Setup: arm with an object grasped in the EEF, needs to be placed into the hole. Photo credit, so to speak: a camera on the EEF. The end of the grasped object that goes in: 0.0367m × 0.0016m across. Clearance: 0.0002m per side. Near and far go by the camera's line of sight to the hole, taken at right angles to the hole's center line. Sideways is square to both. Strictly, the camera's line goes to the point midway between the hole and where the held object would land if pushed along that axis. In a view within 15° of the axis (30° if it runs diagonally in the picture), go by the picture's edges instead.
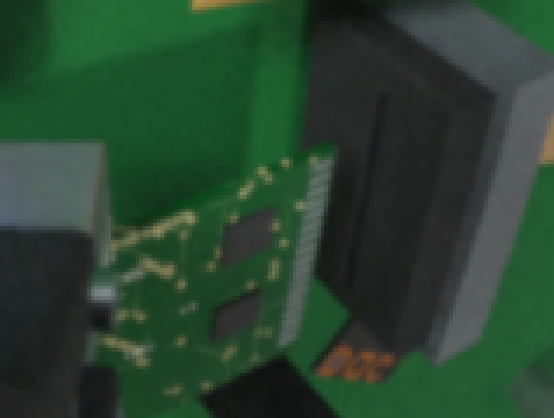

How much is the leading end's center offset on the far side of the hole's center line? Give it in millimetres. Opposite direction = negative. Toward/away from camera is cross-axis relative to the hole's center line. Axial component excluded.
-3.7
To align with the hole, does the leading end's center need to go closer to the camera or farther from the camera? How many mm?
Farther, 3.7 mm
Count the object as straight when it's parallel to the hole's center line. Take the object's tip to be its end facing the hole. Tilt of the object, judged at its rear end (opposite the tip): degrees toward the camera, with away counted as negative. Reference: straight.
4°
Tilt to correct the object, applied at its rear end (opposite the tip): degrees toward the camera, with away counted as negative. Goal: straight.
-4°
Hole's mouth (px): [362, 197]
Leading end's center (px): [312, 252]
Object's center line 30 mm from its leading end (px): [125, 339]
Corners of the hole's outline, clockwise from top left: [376, 89], [386, 96], [348, 289], [341, 281]
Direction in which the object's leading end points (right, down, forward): [0.85, -0.27, 0.46]
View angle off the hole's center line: 56°
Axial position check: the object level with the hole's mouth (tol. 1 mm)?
No
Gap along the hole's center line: 13.7 mm
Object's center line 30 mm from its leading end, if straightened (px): [118, 336]
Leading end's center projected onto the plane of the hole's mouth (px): [387, 218]
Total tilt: 4°
